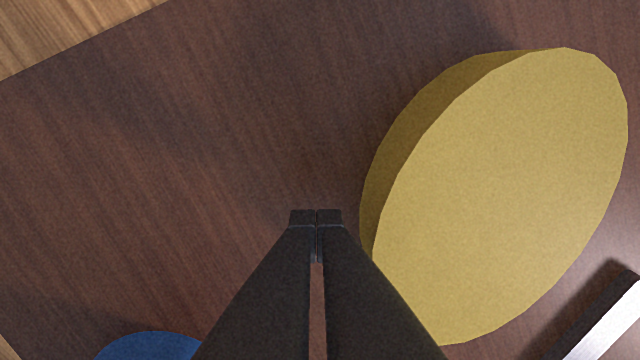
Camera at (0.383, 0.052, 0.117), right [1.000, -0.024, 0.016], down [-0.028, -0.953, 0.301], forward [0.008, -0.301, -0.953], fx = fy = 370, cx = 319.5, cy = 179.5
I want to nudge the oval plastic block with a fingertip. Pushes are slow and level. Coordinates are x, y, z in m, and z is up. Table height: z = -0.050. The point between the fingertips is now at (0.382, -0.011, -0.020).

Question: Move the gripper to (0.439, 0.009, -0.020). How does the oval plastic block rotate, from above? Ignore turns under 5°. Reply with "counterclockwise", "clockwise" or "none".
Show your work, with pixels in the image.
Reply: The push goes from (316, 226) to (462, 175).
In the image, it goes mostly right.
The center of mass is at (469, 195). Projected to the push's height, it's at (478, 203).
The push's line passes above the center of mass.
Pushing right, above the center of mass, turns it clockwise.
Answer: clockwise
